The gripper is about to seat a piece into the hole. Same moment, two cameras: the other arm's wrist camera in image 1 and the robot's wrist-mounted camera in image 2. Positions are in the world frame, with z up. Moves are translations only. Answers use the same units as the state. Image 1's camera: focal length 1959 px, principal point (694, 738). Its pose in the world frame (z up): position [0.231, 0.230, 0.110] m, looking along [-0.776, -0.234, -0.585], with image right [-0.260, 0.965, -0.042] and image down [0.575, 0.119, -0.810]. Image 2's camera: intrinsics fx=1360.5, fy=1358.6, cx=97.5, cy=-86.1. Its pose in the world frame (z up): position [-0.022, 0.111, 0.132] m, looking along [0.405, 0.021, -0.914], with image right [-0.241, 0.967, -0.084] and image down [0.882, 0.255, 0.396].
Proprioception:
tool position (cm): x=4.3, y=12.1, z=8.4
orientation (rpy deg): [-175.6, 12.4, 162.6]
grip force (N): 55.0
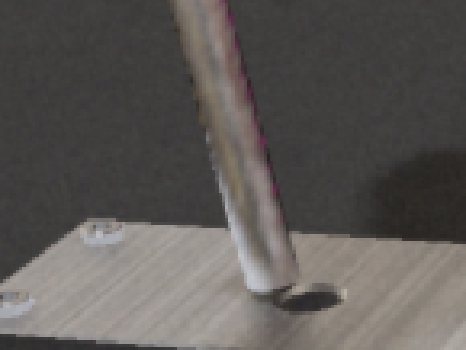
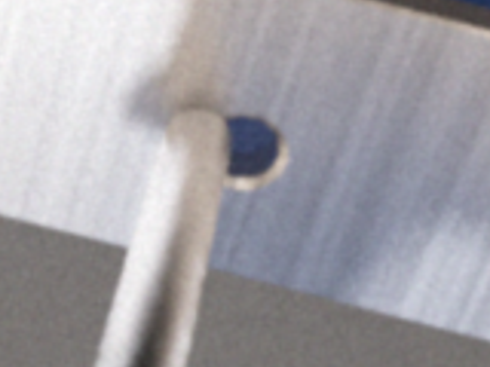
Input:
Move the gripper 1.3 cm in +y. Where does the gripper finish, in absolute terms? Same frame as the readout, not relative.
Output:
x=4.3, y=13.4, z=8.4
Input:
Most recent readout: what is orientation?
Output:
[-175.6, 12.4, 162.6]
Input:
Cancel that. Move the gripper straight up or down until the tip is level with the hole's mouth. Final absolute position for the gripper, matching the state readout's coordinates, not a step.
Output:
x=4.3, y=12.1, z=8.4
